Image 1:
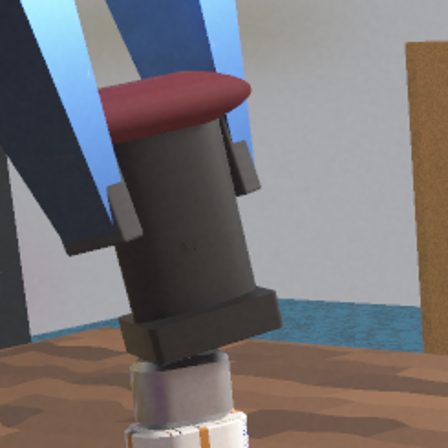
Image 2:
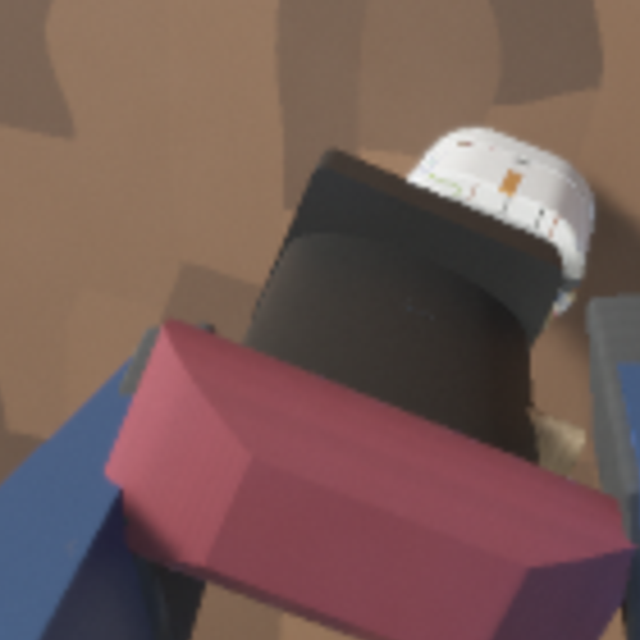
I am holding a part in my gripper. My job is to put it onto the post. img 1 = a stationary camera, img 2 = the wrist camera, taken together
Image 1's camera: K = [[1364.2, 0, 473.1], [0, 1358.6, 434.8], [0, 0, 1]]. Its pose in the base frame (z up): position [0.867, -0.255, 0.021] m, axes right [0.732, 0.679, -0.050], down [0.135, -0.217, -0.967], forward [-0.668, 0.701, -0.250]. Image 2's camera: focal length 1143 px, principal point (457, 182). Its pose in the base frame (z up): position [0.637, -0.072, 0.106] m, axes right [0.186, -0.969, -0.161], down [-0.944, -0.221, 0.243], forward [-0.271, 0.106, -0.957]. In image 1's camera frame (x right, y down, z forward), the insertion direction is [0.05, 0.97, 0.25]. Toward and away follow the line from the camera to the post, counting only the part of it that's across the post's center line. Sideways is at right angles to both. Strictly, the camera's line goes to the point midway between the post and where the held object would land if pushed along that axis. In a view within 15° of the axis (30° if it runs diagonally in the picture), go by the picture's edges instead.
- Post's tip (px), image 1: (178, 354)
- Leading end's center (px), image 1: (205, 339)
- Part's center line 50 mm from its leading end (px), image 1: (157, 144)
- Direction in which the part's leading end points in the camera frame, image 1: [0.16, 0.93, 0.34]
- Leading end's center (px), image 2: (411, 272)
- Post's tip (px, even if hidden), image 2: (463, 289)
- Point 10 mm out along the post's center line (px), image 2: (451, 315)
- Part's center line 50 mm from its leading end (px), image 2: (381, 467)
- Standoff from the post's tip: 2.9 mm
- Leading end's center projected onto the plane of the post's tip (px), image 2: (415, 265)
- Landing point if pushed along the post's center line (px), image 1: (206, 350)

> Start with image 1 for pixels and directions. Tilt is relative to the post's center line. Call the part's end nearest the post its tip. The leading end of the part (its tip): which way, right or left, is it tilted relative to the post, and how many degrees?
Right, 8°

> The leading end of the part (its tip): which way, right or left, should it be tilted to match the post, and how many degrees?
Left, 8°

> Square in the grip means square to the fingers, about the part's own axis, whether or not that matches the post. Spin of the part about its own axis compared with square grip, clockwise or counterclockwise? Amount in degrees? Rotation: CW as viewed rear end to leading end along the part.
Clockwise, 29 degrees

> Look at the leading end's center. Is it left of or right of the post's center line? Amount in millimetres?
Right, 6.9 mm

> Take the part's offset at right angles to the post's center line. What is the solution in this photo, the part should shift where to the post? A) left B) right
A

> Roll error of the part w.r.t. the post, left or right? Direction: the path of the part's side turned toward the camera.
Left

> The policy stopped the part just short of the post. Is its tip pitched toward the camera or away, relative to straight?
Its tip is pitched away from the camera.

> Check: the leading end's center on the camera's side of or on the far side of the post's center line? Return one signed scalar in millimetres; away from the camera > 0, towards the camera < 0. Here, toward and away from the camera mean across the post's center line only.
2.6

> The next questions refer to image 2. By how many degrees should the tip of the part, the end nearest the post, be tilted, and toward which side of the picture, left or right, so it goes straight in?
8° to the right

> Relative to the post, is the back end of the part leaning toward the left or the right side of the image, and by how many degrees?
Toward the right side, 8 degrees
